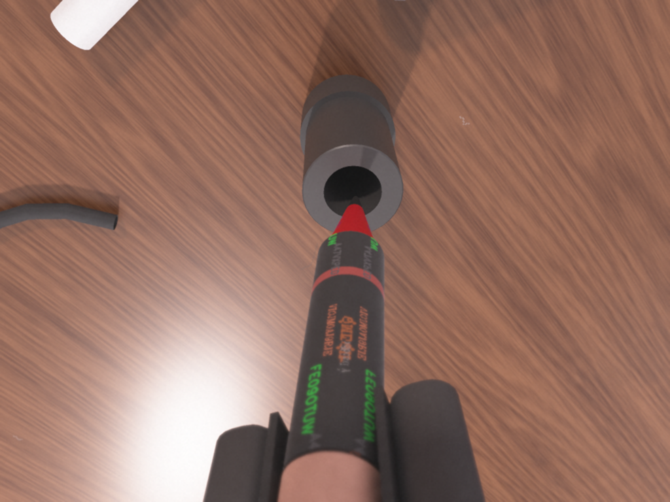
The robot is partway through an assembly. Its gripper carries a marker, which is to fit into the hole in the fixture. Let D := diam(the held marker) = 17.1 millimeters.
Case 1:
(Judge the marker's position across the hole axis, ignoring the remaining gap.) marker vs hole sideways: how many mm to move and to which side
0.7 mm, left
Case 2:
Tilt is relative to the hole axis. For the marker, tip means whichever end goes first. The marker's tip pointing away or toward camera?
toward
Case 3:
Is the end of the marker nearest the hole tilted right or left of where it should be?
right
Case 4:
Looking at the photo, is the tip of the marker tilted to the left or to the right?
To the right.
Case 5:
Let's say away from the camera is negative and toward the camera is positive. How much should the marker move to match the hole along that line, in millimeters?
+0.8 mm
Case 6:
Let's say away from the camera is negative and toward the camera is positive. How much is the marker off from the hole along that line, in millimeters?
-0.8 mm
